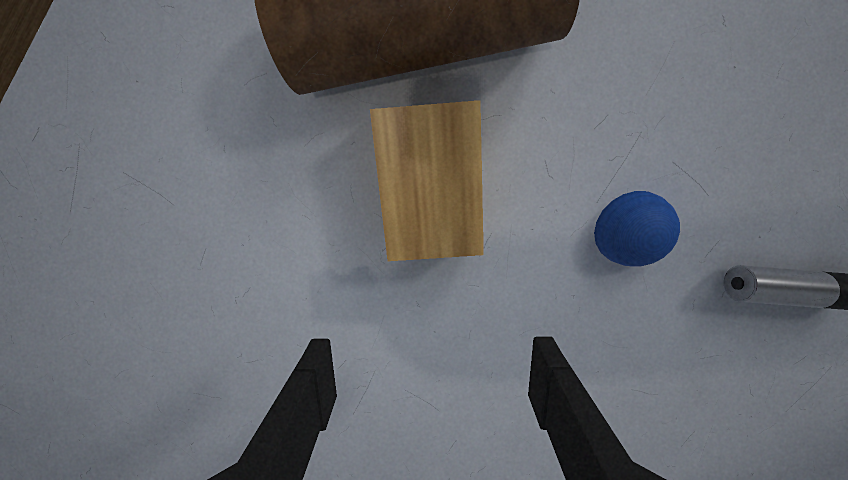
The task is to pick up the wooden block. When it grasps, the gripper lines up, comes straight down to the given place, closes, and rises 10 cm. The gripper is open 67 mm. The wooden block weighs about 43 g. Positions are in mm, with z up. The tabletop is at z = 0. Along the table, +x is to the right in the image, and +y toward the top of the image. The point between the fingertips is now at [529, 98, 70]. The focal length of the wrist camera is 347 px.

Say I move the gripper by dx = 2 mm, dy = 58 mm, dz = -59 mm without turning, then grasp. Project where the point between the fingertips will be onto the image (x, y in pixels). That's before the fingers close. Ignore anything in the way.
[436, 171]

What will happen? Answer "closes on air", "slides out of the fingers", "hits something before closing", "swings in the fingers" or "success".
success

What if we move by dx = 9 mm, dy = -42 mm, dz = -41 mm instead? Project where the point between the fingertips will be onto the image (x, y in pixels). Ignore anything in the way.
[447, 382]

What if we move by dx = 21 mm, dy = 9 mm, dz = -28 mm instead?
[481, 302]

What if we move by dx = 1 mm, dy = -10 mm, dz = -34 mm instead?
[433, 335]

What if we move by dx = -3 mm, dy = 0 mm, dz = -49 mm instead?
[424, 298]
